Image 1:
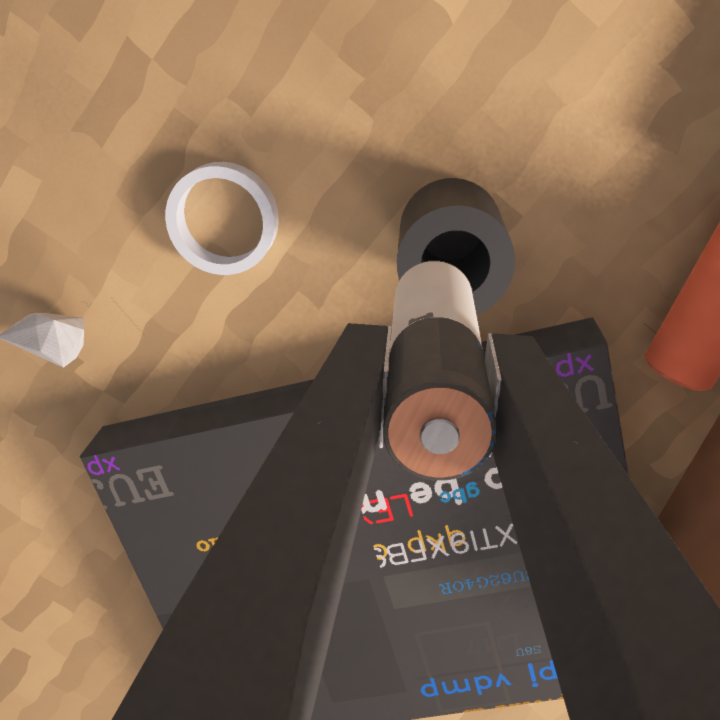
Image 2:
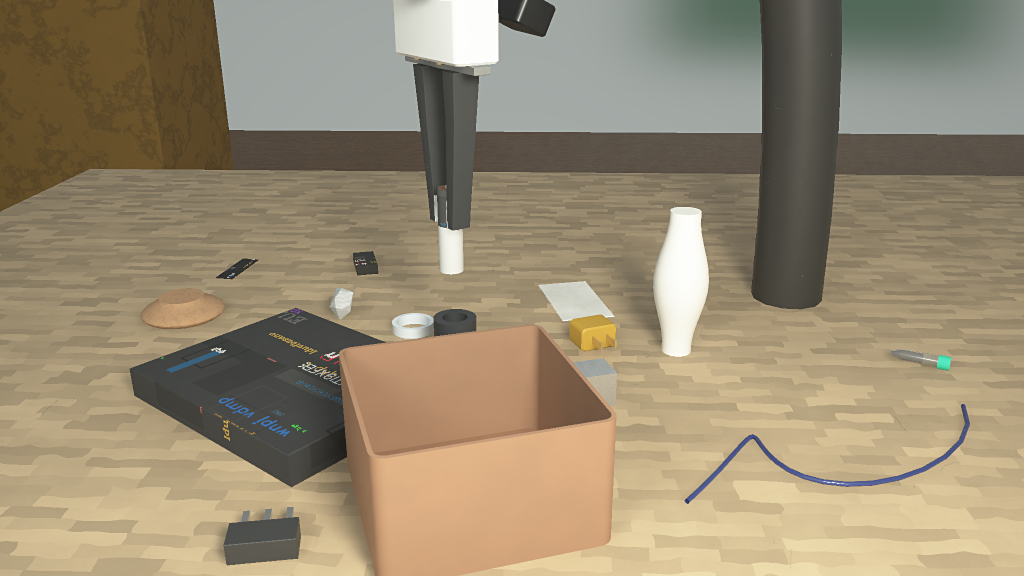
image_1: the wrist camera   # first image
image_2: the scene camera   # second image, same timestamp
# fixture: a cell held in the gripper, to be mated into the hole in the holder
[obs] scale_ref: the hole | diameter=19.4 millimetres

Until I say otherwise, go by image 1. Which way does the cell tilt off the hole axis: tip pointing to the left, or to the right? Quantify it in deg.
0 degrees

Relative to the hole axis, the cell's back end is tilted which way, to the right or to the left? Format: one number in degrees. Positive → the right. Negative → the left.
0

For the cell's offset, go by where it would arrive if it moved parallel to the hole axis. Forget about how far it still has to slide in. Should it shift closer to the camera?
No

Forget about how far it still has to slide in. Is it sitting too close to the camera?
Yes

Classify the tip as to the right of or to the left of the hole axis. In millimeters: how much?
Left, 6.4 mm

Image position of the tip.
(433, 297)

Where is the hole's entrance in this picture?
(455, 264)

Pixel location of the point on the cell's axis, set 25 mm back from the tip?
(435, 338)

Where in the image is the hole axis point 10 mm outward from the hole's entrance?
(457, 275)

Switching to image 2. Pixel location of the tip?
(451, 270)

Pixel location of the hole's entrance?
(454, 317)

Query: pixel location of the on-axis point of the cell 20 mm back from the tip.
(450, 245)

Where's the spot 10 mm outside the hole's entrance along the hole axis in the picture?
(454, 305)

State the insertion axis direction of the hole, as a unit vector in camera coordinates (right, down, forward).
[0.00, 0.93, 0.36]

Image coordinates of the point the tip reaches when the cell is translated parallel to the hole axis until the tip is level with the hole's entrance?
(452, 313)

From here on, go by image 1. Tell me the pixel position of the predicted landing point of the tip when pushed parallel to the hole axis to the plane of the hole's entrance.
(431, 255)
